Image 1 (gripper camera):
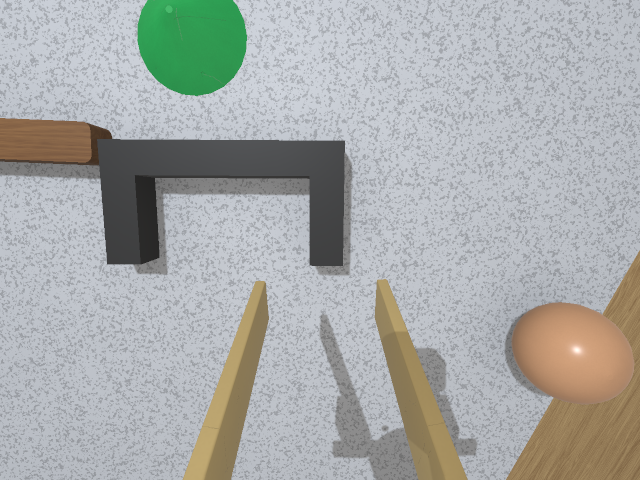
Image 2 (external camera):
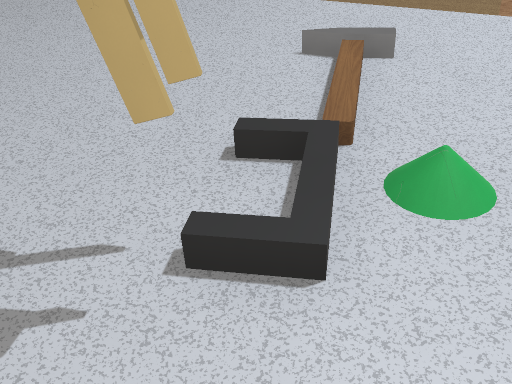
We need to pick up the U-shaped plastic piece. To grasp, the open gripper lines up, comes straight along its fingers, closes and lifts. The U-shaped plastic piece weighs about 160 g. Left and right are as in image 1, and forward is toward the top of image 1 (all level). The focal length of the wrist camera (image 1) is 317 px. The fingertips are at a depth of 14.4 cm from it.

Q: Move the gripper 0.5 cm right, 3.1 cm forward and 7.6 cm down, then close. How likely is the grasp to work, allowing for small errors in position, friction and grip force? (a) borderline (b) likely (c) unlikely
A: a

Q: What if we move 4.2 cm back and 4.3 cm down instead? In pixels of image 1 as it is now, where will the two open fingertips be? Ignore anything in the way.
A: (280, 345) and (361, 343)

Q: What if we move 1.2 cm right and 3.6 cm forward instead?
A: (293, 220) and (405, 218)

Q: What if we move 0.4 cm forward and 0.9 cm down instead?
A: (270, 286) and (372, 284)

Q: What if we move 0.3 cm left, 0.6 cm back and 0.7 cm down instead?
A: (263, 308) and (365, 307)

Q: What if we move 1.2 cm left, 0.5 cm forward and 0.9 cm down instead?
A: (244, 283) and (346, 282)

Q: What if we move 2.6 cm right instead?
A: (324, 300) and (432, 298)

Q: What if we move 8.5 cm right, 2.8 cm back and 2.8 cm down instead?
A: (430, 333) and (519, 331)

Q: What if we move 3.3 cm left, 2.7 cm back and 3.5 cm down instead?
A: (221, 327) and (307, 326)
